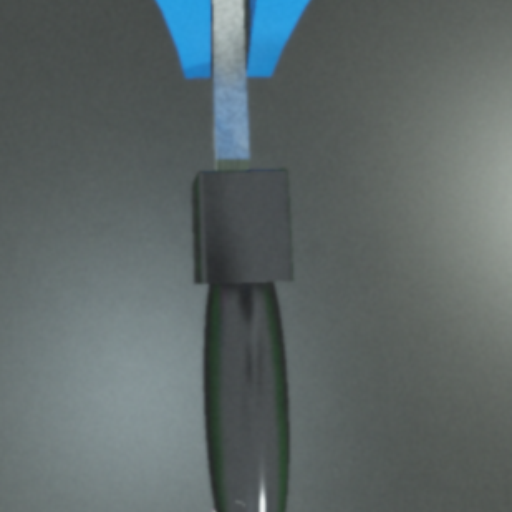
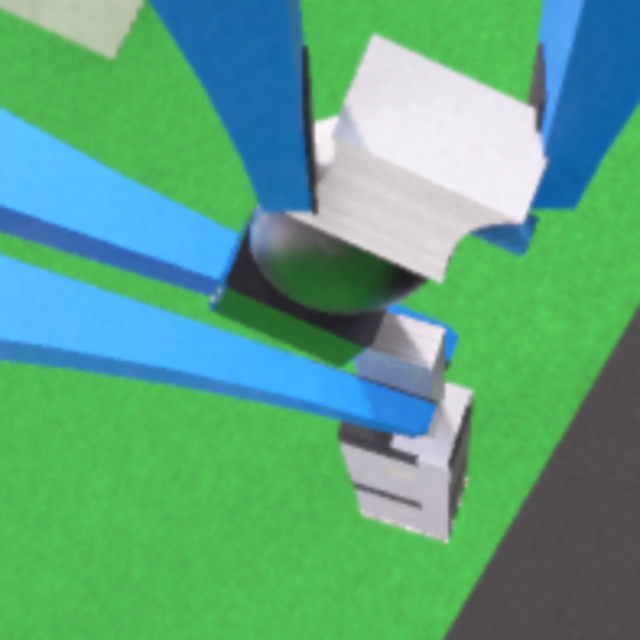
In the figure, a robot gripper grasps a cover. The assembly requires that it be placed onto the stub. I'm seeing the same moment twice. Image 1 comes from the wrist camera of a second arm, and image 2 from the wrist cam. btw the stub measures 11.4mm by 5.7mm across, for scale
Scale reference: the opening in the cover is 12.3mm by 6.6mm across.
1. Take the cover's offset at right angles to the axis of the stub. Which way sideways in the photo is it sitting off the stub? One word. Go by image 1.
right
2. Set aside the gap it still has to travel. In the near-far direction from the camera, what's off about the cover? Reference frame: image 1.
It's too near the camera.
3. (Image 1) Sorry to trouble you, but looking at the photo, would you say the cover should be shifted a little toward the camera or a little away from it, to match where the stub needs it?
away
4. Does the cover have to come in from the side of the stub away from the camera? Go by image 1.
No
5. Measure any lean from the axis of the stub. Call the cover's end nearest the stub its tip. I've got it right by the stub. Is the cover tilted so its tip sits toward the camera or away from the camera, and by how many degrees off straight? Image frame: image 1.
Tip toward the camera, 14.5°
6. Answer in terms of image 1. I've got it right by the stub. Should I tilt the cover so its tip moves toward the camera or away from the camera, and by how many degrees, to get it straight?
Tip away from the camera, 14.5°
